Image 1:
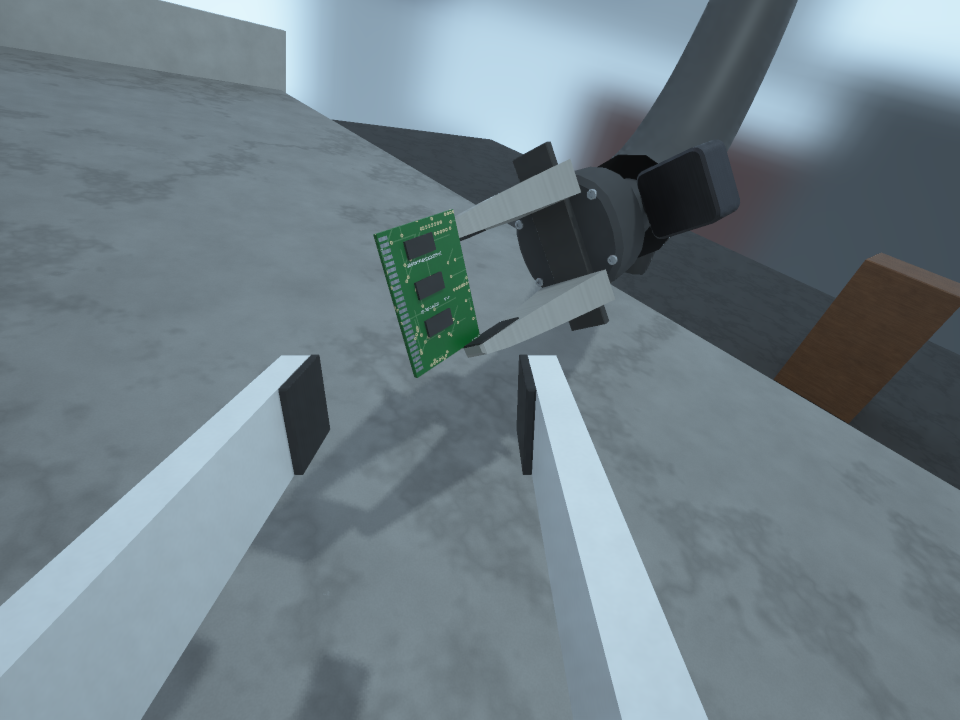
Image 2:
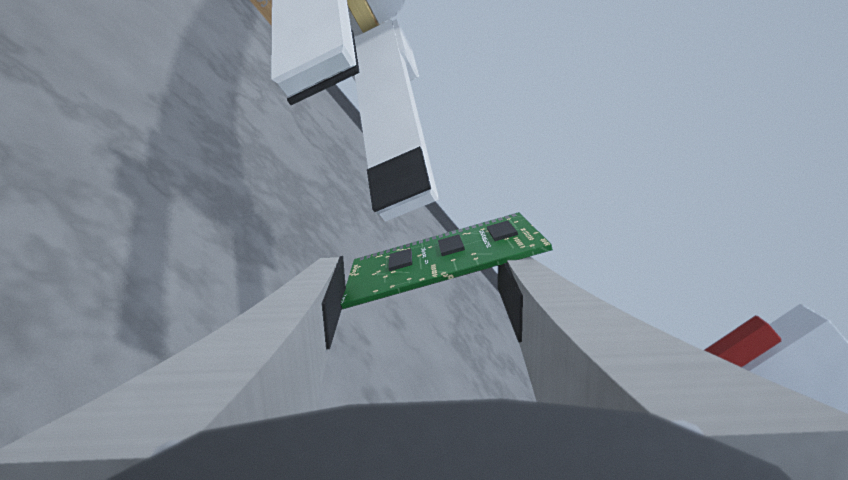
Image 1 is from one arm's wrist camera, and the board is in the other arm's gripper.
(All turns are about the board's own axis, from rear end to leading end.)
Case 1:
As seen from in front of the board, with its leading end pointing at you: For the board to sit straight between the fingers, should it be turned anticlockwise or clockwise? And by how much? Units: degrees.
Anticlockwise, 13.9°
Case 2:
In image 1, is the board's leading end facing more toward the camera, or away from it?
Toward
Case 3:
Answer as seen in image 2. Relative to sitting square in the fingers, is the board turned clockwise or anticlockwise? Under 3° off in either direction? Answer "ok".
Anticlockwise
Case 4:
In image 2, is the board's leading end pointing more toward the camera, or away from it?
Away
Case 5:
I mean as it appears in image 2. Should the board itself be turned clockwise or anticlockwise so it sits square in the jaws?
Clockwise
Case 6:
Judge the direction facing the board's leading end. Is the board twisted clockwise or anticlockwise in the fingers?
Clockwise
